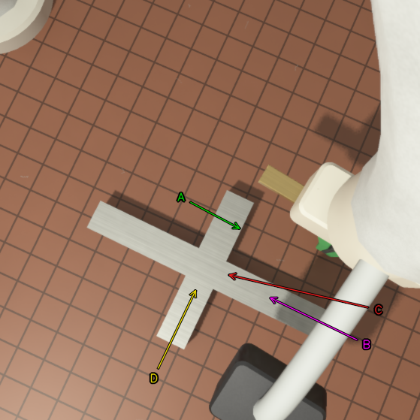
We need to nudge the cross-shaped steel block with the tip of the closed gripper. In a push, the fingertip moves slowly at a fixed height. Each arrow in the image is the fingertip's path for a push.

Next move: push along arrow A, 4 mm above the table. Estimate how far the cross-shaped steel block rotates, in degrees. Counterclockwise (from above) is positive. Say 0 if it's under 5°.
-20
